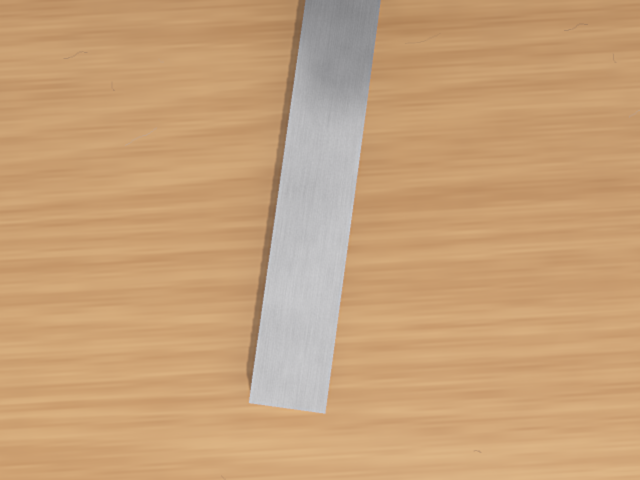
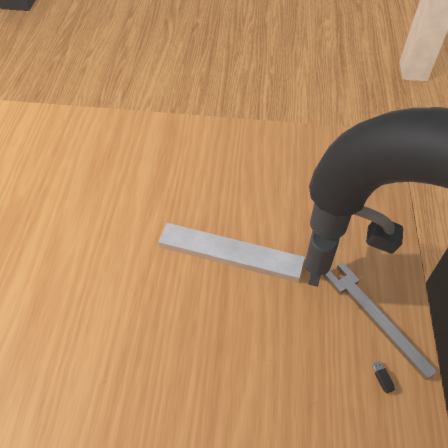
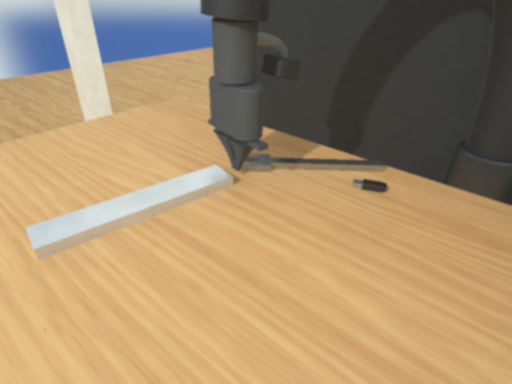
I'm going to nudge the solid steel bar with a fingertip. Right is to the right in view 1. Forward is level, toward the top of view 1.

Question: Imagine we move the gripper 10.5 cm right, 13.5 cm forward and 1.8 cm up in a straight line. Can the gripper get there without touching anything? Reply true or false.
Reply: true
